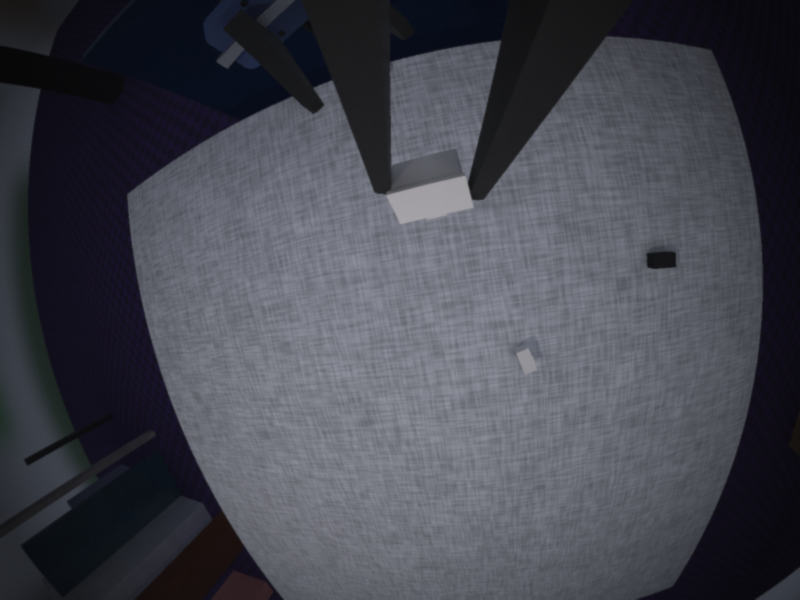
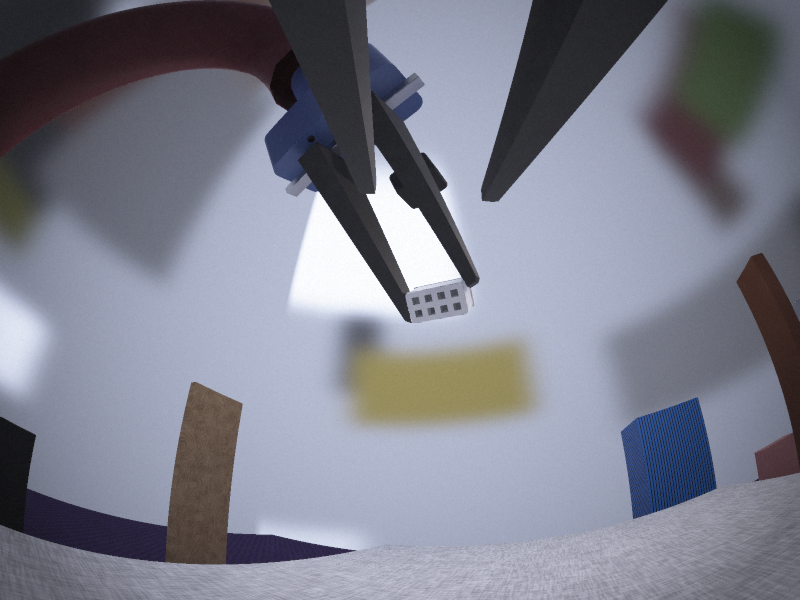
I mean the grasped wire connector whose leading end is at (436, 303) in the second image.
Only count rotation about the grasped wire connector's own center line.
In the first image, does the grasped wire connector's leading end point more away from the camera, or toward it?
away
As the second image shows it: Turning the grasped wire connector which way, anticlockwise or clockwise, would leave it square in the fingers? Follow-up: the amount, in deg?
anticlockwise, 21°
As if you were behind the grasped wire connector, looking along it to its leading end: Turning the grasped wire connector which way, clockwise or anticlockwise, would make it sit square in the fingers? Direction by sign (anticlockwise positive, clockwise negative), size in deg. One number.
-21
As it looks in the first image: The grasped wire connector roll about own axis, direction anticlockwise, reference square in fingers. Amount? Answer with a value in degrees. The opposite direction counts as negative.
+21
